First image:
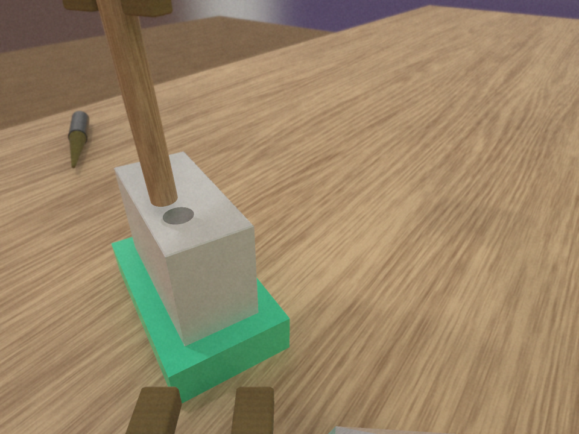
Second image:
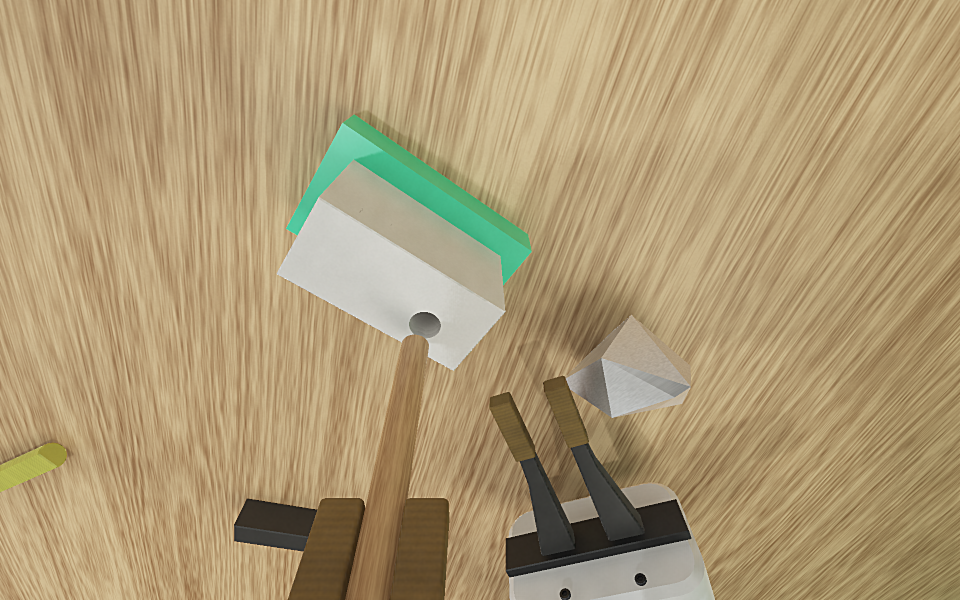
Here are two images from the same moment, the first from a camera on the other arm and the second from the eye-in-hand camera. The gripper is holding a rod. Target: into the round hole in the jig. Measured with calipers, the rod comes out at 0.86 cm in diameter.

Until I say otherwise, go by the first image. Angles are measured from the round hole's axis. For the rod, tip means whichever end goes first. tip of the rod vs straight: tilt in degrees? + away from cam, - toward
+2°

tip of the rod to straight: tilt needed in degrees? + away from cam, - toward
-2°

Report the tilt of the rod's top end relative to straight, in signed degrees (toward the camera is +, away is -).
+2°

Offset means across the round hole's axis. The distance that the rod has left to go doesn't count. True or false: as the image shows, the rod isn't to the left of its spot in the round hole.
False

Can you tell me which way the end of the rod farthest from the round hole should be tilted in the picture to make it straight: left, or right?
Right
